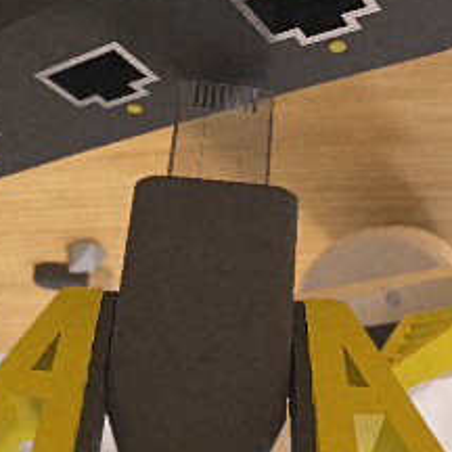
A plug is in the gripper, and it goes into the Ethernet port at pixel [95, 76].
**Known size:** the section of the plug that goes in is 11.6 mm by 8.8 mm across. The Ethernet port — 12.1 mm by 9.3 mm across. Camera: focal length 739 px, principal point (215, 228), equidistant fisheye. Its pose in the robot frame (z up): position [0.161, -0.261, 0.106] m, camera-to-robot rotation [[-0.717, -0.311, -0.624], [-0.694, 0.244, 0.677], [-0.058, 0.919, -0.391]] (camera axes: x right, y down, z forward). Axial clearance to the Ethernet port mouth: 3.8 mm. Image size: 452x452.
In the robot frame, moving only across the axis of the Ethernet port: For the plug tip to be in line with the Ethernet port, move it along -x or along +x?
+x

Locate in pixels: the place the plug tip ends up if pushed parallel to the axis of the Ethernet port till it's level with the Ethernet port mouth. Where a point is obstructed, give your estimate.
(227, 73)

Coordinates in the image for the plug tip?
(226, 98)

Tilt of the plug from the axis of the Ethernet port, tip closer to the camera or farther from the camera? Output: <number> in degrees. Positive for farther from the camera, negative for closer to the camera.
+1

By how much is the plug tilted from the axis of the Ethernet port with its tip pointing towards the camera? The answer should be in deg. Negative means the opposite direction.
-1

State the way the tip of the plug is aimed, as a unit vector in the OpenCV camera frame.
[0.09, -0.91, 0.41]

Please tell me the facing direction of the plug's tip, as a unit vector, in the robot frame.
[-0.04, 0.00, -1.00]

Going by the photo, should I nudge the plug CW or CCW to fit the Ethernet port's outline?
Nudge it 34° CCW.

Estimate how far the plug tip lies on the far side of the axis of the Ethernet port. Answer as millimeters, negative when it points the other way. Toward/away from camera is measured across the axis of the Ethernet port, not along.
-4.0

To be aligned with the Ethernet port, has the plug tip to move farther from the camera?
Yes

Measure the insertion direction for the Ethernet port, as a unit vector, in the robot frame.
[0.00, 0.00, -1.00]

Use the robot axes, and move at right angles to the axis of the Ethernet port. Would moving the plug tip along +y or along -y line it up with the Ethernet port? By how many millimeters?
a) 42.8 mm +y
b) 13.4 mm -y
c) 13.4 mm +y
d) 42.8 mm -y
c

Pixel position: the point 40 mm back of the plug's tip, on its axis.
(194, 418)

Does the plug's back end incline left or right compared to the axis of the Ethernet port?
Left

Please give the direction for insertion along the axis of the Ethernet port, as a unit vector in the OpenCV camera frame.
[0.06, -0.92, 0.39]
